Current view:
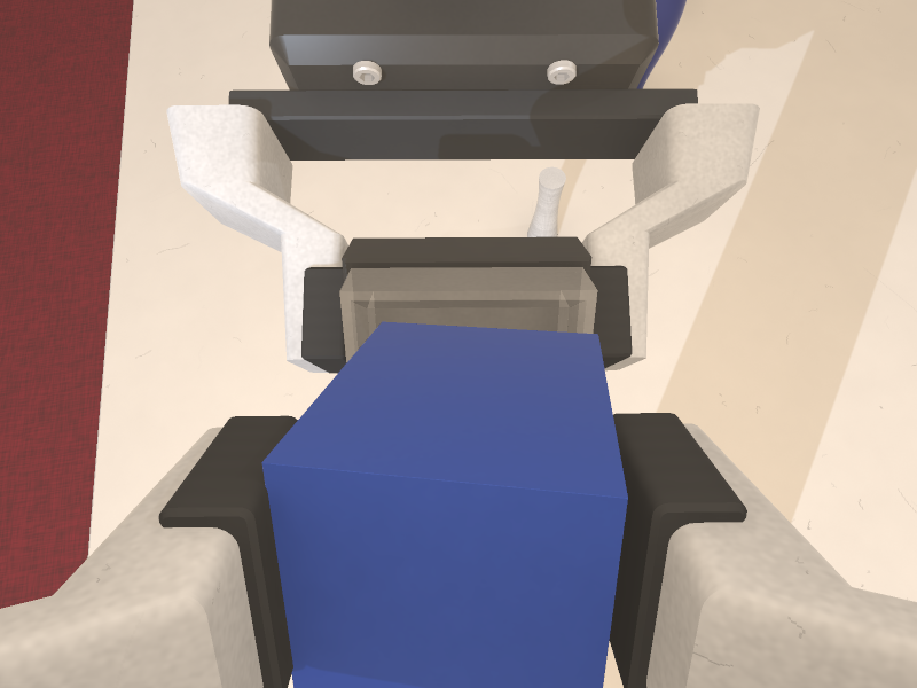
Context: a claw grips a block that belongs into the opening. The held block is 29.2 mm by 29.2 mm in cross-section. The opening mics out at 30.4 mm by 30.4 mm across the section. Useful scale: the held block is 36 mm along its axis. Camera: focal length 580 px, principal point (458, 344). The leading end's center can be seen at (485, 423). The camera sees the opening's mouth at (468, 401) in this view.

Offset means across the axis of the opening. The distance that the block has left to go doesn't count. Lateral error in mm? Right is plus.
2 mm
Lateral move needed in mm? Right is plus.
-2 mm
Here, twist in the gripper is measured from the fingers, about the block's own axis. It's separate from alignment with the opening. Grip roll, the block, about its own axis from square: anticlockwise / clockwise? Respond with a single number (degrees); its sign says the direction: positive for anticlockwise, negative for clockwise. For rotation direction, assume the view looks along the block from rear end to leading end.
0
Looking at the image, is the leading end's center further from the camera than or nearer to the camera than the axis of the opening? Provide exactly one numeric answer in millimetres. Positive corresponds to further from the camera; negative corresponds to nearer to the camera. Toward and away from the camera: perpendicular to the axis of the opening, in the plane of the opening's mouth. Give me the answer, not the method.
-1
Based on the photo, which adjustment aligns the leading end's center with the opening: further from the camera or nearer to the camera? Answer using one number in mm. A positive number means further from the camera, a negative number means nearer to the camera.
1
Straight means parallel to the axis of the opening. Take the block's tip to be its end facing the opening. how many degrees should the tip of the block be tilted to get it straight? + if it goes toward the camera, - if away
+5°
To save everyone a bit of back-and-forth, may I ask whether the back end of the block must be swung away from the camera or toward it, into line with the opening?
Away
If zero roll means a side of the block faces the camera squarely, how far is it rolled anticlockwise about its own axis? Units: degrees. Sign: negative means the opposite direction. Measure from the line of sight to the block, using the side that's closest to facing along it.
11
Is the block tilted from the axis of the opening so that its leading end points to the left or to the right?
right
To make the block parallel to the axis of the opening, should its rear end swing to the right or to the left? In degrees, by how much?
9 degrees right
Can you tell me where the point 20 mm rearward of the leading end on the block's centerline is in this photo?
(464, 509)
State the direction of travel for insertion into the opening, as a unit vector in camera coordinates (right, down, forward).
[-0.01, -0.43, 0.90]
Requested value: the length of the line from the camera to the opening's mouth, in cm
9.2 cm
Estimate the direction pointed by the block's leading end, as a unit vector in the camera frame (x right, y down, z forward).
[0.16, -0.36, 0.92]
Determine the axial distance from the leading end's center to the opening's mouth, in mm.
9
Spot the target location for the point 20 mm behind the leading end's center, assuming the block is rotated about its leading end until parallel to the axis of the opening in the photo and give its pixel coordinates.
(494, 521)
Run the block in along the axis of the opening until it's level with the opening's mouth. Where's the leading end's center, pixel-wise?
(482, 392)
